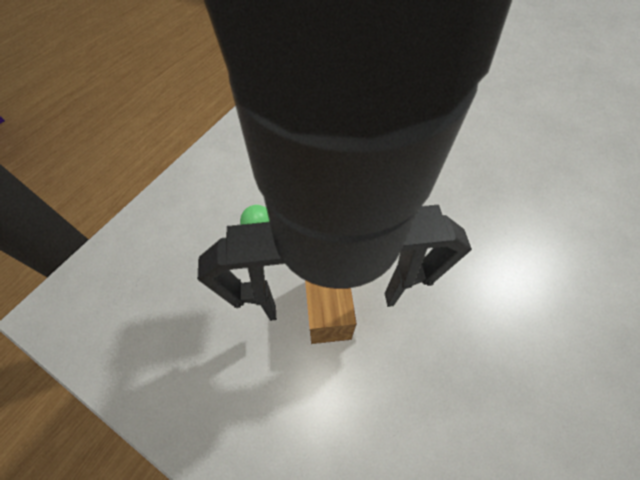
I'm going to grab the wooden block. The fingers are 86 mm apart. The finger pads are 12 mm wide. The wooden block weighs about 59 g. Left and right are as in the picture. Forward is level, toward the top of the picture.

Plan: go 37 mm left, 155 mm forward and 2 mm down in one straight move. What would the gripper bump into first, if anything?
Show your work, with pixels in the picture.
Path of the gripper's tip: (331, 306) to (291, 158)
Height above the table: 41 mm to 39 mm
Nothing is in the way.
Answer: Nothing
